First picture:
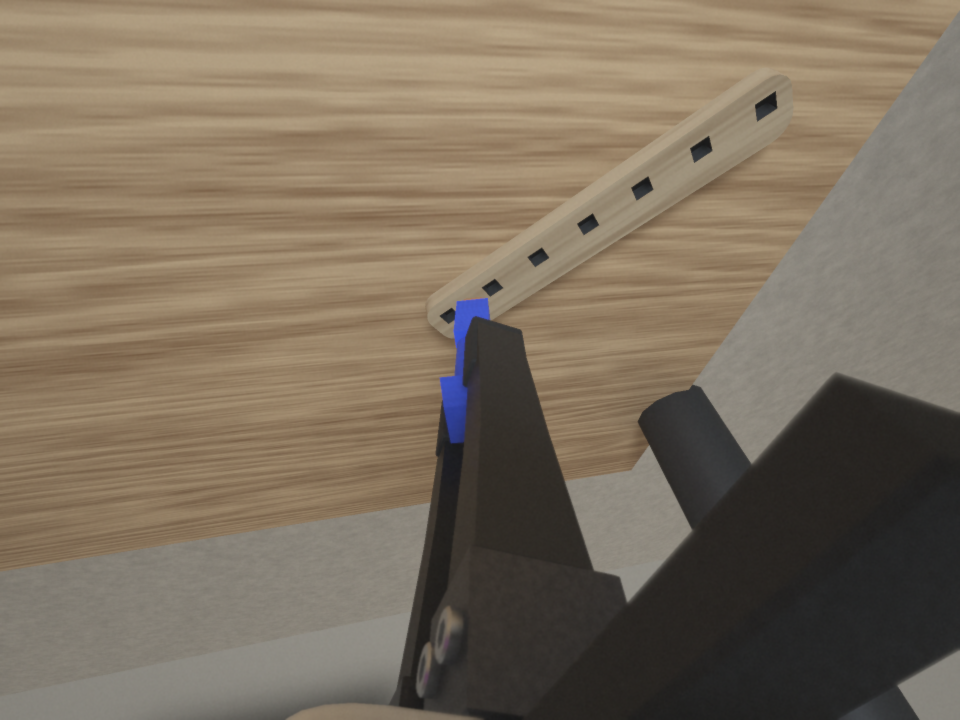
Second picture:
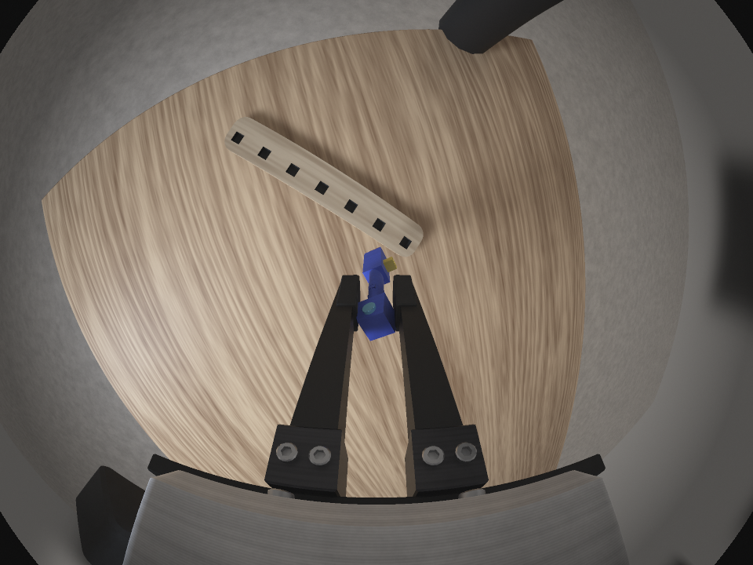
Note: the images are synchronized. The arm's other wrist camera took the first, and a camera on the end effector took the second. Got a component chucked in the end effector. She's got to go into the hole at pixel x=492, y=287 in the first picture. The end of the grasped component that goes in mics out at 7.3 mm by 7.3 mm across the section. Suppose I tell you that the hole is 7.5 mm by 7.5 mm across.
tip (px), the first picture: (474,306)
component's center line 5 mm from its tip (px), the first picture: (474,311)
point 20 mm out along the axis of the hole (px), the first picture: (502,318)
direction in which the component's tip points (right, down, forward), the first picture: [0.00, -0.52, 0.85]
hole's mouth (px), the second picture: (379,224)
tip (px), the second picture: (376,253)
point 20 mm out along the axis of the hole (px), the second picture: (386,226)
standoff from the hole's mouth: 25.0 mm
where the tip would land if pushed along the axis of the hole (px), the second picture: (368,248)
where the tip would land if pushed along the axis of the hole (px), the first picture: (463,267)
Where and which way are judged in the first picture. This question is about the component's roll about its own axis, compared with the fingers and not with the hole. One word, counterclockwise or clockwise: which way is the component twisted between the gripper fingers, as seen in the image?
counterclockwise
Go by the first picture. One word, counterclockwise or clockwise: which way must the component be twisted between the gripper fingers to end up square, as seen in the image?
clockwise
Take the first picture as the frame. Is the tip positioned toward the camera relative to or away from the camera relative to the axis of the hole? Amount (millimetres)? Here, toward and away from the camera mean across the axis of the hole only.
16.4 mm toward
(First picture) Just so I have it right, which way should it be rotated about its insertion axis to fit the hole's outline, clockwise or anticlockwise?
Anticlockwise
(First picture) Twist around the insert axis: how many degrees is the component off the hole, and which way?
29°, clockwise
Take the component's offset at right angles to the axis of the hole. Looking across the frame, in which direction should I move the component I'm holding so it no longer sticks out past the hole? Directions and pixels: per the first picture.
To the right.
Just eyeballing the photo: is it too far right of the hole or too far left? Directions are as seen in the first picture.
It's too far left.
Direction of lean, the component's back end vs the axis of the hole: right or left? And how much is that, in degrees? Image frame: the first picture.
6° left
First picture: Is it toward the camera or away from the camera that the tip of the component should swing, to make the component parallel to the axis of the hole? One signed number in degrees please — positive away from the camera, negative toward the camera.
-20
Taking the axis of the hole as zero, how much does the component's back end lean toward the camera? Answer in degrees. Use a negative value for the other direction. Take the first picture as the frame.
20
